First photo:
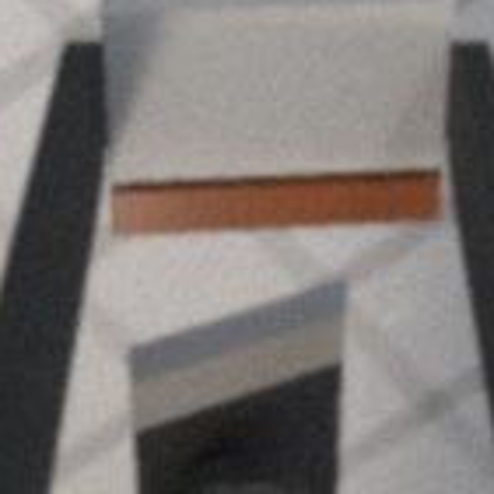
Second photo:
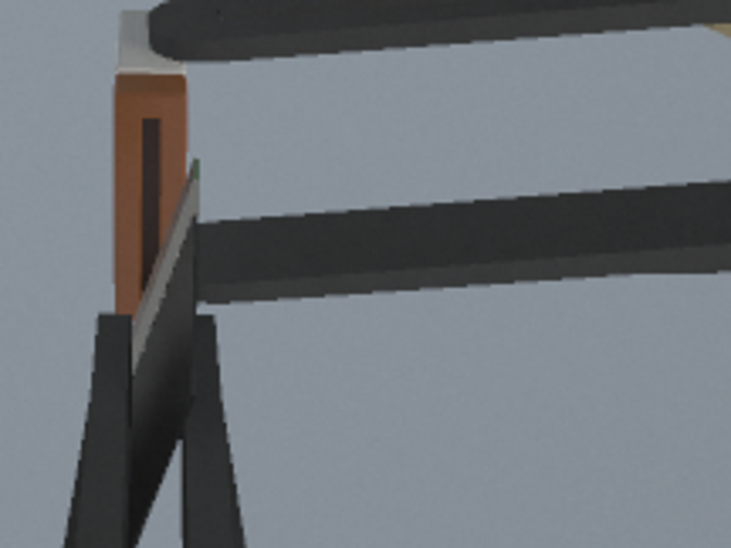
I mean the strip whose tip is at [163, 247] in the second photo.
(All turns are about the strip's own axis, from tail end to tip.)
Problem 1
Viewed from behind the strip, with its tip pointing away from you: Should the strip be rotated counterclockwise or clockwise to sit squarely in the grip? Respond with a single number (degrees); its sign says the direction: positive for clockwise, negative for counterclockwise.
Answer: -17.3

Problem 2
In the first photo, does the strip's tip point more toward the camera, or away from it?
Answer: toward
